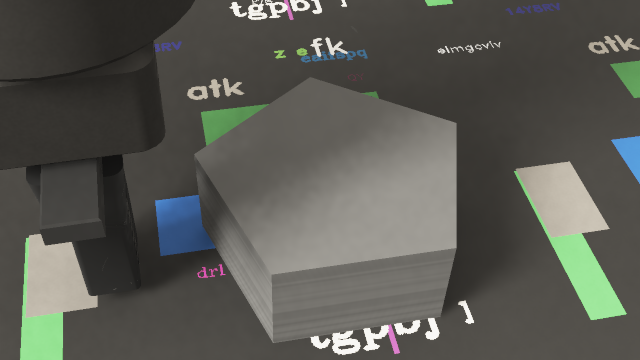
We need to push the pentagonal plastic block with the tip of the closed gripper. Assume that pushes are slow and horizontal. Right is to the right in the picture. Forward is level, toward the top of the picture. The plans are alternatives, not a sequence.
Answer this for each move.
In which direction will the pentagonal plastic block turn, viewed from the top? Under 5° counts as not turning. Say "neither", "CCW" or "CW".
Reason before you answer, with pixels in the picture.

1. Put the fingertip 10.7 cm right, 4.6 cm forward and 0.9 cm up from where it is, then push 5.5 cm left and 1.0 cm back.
Center of mass: (335, 205)
Path: (463, 139) to (292, 158)
Looking along the push, its line passes 2.3 cm right of the center of mass.
Pushing on the right turns it counterclockwise.
Answer: CCW

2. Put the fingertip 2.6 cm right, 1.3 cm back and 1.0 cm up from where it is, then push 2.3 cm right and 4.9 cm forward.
Center of mass: (335, 205)
Path: (193, 278) to (282, 153)
Looking along the push, its line passes 2.4 cm left of the center of mass.
Pushing on the left turns it clockwise.
Answer: CW

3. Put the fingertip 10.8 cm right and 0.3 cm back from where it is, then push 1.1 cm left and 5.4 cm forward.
Center of mass: (335, 205)
Path: (483, 277) to (429, 148)
Looking along the push, its line passes 3.9 cm right of the center of mass.
Pushing on the right turns it counterclockwise.
Answer: CCW
